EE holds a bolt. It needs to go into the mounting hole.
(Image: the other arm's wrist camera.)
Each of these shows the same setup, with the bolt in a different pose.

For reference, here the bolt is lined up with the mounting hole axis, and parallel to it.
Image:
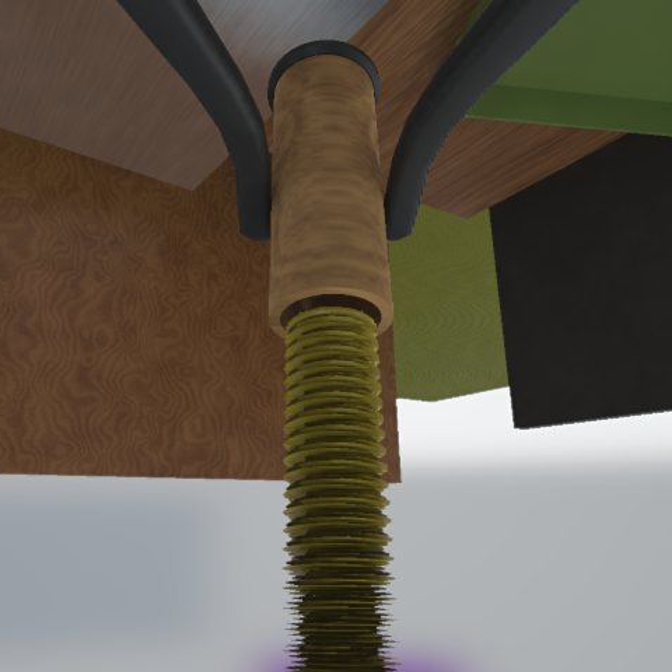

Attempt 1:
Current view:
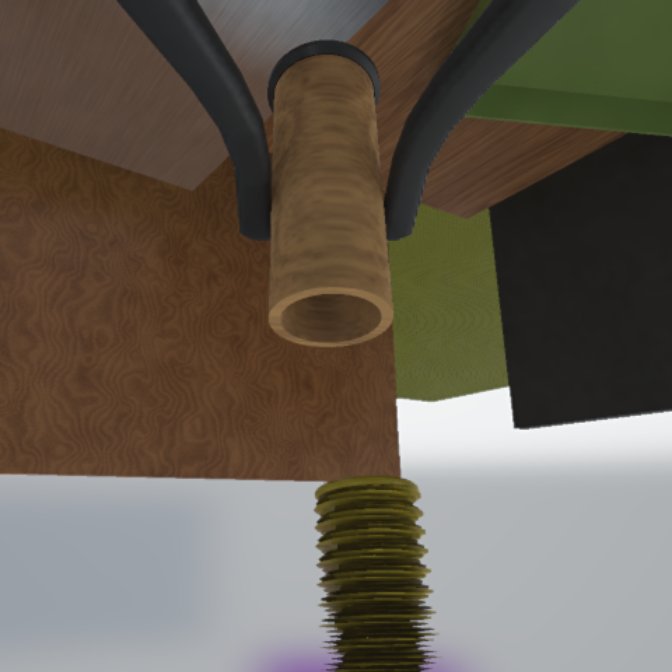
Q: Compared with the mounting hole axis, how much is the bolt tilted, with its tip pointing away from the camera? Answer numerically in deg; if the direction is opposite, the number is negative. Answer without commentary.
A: 2.6
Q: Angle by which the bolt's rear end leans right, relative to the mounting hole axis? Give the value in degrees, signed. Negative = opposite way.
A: 1.7
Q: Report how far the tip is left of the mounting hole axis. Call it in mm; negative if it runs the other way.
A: -4.5
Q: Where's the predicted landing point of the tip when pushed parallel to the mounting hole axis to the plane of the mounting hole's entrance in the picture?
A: (356, 319)

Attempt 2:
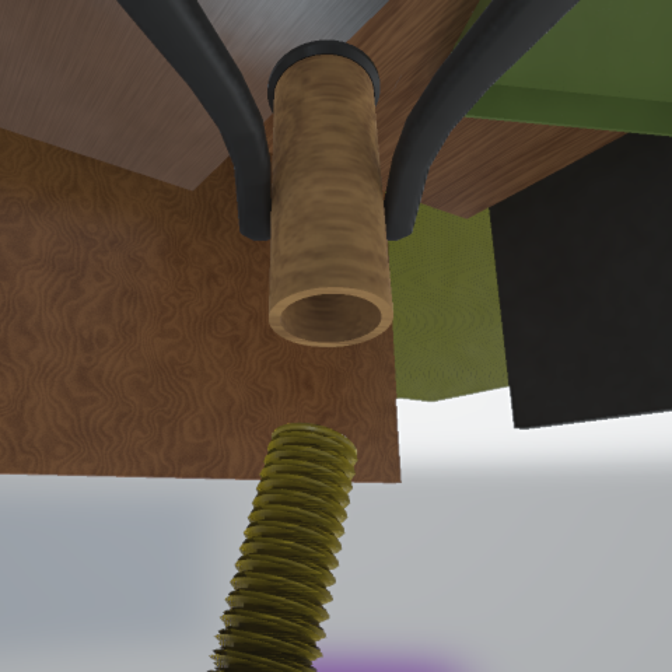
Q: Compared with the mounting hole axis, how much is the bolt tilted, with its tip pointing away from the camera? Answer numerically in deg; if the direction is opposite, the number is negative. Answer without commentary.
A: 10.7
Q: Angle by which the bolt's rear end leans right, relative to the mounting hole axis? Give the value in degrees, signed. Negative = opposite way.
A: -12.2
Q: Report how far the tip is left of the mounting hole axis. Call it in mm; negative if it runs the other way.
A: 3.3
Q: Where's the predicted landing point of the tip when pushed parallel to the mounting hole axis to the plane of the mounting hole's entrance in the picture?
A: (313, 350)

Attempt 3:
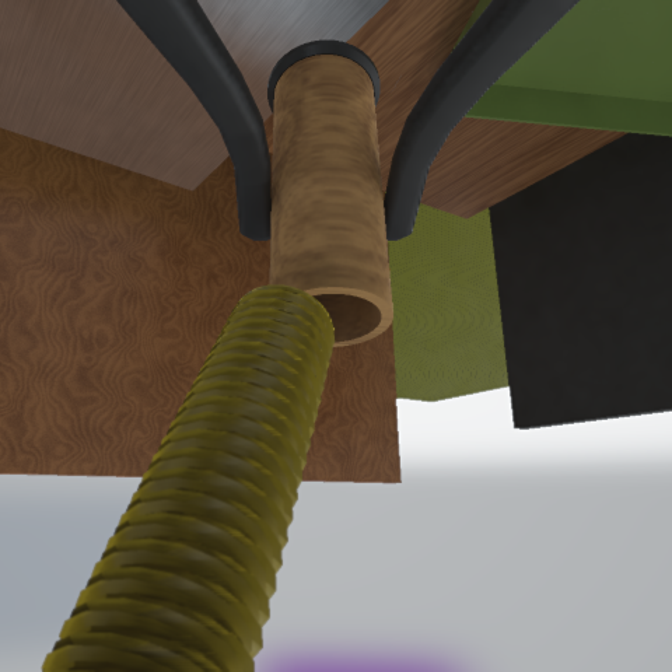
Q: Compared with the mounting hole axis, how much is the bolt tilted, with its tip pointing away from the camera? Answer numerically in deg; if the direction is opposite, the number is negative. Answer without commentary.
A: 29.0
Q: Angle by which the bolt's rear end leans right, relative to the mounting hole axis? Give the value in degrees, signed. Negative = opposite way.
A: -10.1
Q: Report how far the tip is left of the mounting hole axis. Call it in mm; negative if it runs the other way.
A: 7.6
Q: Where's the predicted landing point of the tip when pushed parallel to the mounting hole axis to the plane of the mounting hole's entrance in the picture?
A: (283, 280)

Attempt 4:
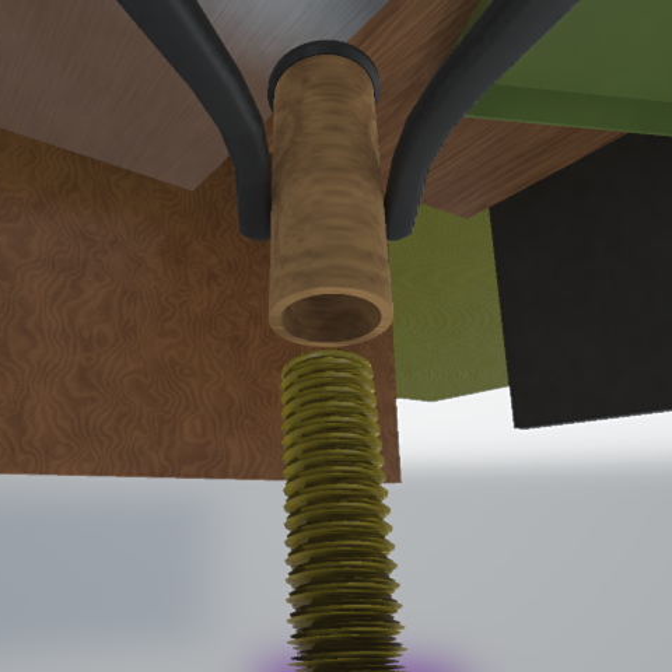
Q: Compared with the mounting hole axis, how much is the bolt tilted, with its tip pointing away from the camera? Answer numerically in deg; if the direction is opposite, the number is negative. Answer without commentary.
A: 6.2
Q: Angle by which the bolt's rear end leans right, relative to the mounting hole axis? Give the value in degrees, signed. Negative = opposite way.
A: 2.4
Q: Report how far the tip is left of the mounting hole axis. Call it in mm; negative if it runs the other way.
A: 1.0
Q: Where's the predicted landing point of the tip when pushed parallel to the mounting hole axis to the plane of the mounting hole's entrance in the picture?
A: (325, 329)

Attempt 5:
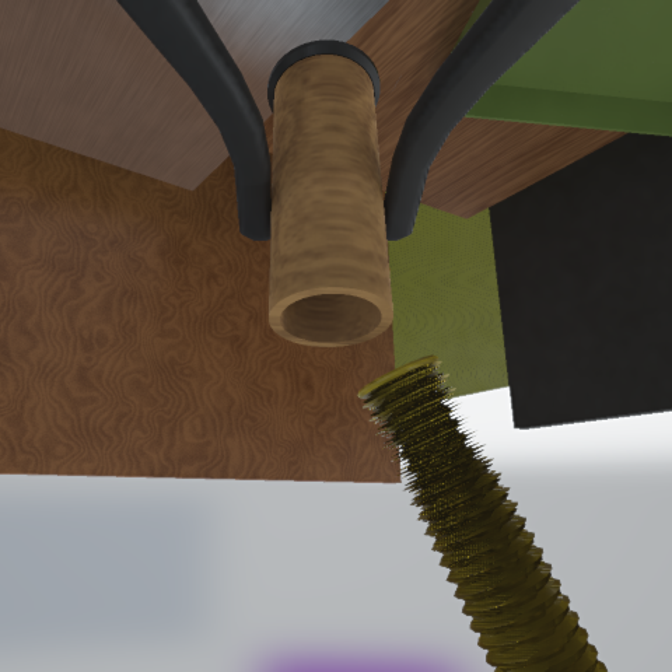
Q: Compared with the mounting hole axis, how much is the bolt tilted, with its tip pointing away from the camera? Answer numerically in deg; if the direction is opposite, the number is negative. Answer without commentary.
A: -14.5
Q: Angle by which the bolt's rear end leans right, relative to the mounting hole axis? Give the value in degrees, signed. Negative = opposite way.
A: 22.7
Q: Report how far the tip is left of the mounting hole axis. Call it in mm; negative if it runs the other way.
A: -10.8
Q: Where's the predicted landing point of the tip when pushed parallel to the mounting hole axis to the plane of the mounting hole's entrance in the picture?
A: (392, 335)
